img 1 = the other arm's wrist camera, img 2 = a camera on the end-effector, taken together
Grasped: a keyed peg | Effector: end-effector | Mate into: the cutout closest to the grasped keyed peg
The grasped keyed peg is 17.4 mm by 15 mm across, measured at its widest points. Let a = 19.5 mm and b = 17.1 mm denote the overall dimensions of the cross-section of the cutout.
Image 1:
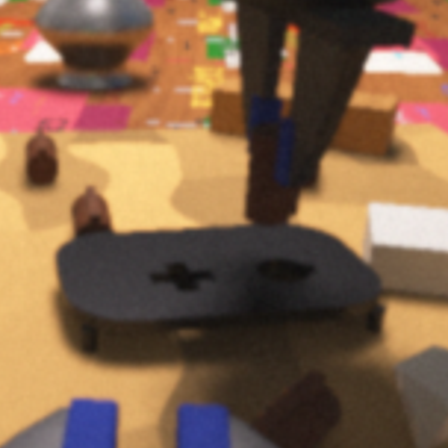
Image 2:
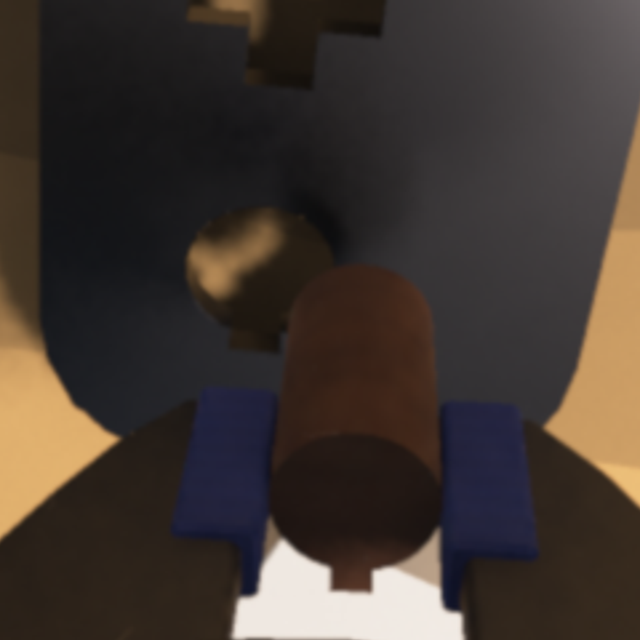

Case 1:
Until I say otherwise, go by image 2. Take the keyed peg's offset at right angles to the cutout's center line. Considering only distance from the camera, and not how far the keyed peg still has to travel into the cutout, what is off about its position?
It is too close to the camera
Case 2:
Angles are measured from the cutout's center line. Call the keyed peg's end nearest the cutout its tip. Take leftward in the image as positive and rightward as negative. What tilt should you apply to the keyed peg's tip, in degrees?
2°
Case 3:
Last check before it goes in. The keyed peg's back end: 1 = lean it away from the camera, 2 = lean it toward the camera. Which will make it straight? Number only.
1
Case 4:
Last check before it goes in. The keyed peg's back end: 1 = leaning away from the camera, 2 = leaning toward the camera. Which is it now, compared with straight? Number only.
2
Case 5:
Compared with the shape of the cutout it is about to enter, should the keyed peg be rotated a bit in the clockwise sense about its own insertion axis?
Yes
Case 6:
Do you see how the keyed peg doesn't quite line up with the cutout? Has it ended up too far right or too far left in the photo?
It's ended up too far right.
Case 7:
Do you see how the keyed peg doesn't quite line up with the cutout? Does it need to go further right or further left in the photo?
It needs to go further left.
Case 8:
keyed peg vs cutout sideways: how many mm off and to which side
11.1 mm, right
